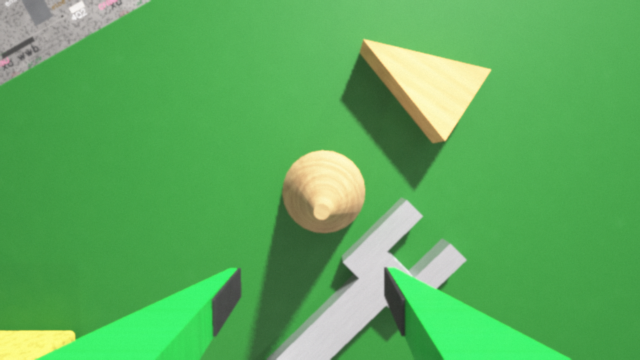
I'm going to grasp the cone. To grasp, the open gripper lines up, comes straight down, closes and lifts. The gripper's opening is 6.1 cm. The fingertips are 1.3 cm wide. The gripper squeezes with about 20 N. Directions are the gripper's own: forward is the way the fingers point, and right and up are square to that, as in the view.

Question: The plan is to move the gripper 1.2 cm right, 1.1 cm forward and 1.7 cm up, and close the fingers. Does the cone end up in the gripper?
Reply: No.

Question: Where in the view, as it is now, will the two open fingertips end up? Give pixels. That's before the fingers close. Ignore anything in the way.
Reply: (273, 236) and (406, 235)

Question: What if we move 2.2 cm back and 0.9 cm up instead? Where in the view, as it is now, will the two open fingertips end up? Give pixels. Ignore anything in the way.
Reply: (224, 281) and (395, 280)

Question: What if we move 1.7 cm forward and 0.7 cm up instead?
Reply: (250, 254) and (377, 253)

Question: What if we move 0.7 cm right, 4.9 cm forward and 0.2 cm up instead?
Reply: (276, 247) and (381, 246)

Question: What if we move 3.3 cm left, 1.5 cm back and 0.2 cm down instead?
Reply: (147, 300) and (305, 300)
